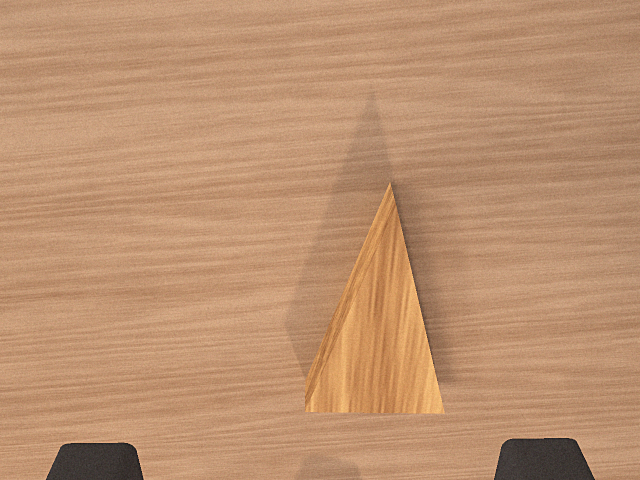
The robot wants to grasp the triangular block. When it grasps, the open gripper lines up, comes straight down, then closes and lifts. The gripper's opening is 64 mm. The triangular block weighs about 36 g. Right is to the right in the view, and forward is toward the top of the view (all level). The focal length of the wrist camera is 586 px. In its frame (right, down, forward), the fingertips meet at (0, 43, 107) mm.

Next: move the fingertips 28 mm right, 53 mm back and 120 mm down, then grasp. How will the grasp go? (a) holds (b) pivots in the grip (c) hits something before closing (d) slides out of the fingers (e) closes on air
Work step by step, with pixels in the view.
Open fingertips: (308, 306) and (465, 304)
Their height above the table: 9 mm
Way in: clear.
The fingers overlap it by 11 mm from their tips.
Width at the pads: 34 mm
Once gripped, the pads press on it about 15° from head-on.
Weight: about 36 g
Center of mass: (378, 338), 16 mm horizontally from the middle of where it's gripped
The pads can hold that.
Answer: a

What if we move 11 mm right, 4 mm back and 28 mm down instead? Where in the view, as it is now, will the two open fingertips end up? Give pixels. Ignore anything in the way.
(224, 383) and (507, 380)
